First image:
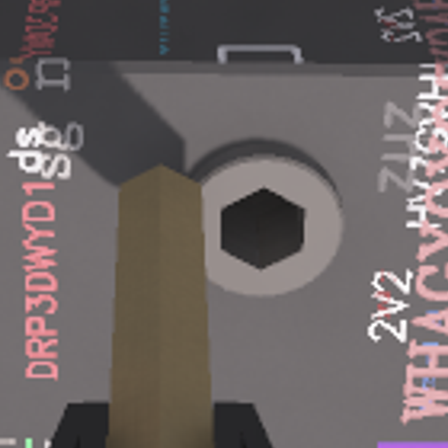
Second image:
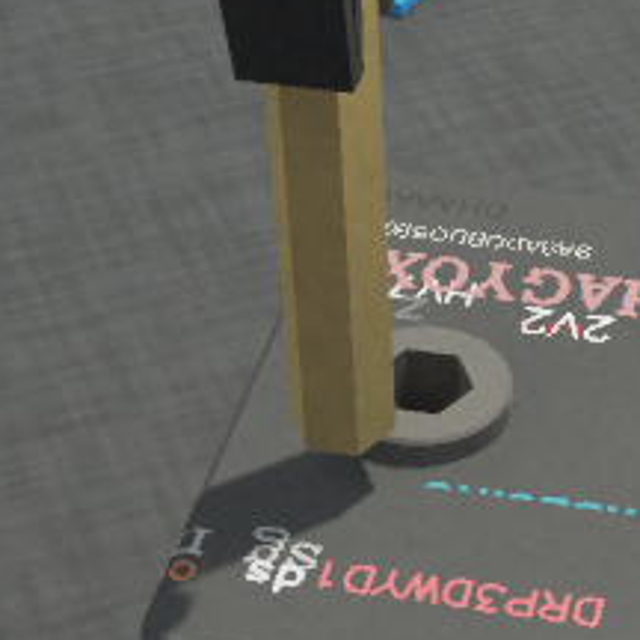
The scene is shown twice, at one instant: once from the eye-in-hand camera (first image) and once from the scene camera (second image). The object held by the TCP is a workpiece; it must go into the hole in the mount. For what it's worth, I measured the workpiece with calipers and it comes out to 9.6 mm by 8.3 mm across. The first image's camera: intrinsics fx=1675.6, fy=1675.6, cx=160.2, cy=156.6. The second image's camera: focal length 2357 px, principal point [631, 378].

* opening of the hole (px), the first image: [262, 229]
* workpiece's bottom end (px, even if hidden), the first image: [160, 203]
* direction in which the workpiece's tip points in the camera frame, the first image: [0.00, -0.46, 0.89]
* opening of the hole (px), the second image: [422, 381]
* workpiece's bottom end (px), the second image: [344, 426]
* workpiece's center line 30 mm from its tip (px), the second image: [326, 151]
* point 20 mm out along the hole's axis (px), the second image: [416, 208]
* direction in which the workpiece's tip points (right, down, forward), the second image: [-0.03, 0.76, 0.65]
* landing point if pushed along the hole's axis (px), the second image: [345, 449]
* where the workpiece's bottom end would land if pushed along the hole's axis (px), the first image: [160, 189]
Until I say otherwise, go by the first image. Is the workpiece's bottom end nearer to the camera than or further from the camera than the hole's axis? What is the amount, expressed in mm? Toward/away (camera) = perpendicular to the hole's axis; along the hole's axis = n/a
nearer, 5.4 mm
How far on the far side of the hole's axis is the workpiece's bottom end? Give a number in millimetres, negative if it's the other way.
-5.4
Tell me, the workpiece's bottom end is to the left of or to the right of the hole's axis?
left
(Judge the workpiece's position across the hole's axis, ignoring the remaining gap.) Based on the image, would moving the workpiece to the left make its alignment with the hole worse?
Yes
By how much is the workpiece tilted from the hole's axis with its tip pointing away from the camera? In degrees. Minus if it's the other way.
0
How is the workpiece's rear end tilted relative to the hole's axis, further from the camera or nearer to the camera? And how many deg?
0 degrees
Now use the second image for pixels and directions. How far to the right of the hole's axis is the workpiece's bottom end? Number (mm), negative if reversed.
-7.3
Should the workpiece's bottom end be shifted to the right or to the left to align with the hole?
right
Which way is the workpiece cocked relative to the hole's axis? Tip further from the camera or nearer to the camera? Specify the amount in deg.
0 degrees
